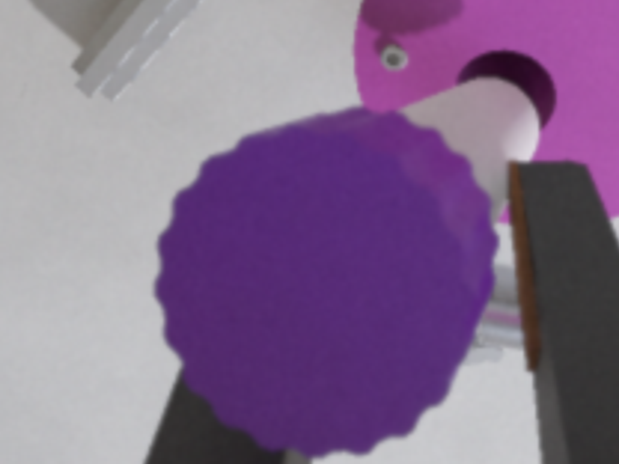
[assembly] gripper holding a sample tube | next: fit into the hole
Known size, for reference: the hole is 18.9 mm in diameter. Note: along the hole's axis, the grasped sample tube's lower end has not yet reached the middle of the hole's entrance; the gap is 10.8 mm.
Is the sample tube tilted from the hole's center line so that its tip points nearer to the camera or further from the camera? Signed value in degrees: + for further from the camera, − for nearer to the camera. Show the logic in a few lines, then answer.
Tip at (488, 128)
50 mm back along its center line: (425, 185)
If it were straight, that would be at (458, 338)
The difference has a component of 126.5 px nearer to the camera
At about 7.28 px/mm, that's 126.5 / 7.28 = 17.4 mm
Its rear end leans asin(17.4 / 50) = 20° that way, so its tip points further from the camera
=> 20
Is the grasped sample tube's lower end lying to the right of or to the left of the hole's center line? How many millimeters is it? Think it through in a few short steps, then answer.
Tip at (488, 128), hole at (504, 97)
Gap along the axis ≈ 10.8 mm
Pushed straight in, it lands at (492, 100)
Its miss has a component of 11.5 px to the left
Scale that way ≈ 5.5 px/mm
Offset = 11.5 / 5.5 = 2.1 mm
=> Left, 2.1 mm
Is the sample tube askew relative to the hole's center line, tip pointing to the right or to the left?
Right
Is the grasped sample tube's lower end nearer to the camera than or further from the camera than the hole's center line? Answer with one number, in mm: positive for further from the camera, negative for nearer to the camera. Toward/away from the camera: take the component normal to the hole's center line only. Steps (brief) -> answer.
Tip at (488, 128), hole at (504, 97)
Gap along the axis ≈ 10.8 mm
Pushed straight in, it lands at (492, 100)
Its miss has a component of 4.2 px further from the camera
Scale that way ≈ 4.89 px/mm
Offset = 4.2 / 4.89 = 0.9 mm
=> 0.9
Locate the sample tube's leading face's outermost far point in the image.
(481, 171)
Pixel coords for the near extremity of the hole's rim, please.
(510, 50)
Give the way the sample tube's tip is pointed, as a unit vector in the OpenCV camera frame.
[0.23, -0.06, 0.97]
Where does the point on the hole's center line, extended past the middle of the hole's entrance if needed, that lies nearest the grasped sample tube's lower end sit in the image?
(501, 125)
